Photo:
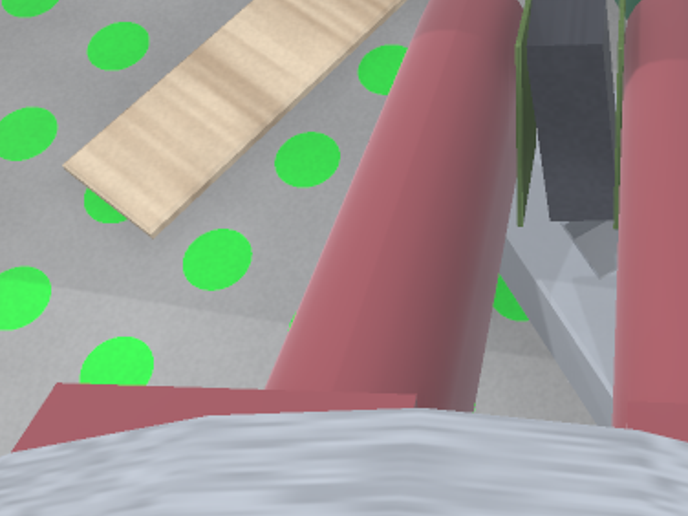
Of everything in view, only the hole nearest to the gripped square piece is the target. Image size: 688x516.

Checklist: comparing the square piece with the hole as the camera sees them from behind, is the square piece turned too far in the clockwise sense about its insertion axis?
Yes
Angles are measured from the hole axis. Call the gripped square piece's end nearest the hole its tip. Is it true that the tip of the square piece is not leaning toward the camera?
No
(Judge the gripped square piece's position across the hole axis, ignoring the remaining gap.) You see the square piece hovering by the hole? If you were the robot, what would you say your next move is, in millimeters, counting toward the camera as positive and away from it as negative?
-1.7 mm
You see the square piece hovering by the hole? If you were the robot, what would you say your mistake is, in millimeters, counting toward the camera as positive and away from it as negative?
+1.7 mm
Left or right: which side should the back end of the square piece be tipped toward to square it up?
Right
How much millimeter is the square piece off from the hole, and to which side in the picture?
3.3 mm to the left
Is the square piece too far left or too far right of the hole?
left
